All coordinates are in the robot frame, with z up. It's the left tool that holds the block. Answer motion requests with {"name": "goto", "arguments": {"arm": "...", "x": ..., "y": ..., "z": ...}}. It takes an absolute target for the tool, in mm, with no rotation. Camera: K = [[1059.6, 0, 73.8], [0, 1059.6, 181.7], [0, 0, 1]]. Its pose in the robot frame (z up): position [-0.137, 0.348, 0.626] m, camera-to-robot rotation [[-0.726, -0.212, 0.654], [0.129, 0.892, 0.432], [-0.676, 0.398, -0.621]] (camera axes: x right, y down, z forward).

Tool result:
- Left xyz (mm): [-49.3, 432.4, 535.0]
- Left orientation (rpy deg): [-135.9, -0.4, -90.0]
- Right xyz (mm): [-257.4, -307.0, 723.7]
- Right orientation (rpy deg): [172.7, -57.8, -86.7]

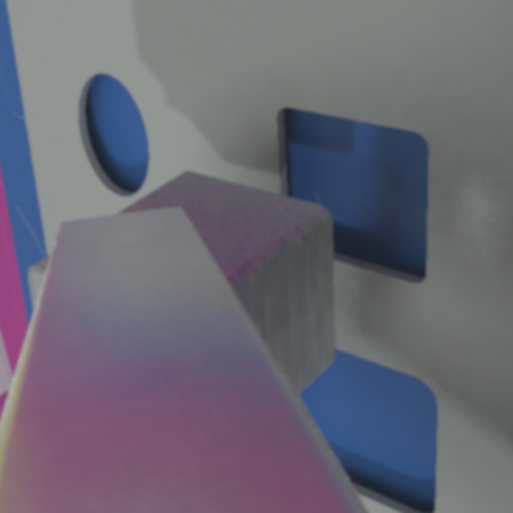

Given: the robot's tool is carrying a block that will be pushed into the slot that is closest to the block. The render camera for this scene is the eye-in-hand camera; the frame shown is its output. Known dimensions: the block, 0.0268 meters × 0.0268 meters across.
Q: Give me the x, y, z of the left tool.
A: [-49.3, 432.4, 535.0]
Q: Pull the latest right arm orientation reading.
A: [172.7, -57.8, -86.7]
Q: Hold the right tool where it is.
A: {"name": "goto", "arguments": {"arm": "right", "x": -257.4, "y": -307.0, "z": 723.7}}
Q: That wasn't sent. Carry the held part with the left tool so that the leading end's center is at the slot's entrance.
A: {"name": "goto", "arguments": {"arm": "left", "x": -49.3, "y": 432.8, "z": 507.7}}
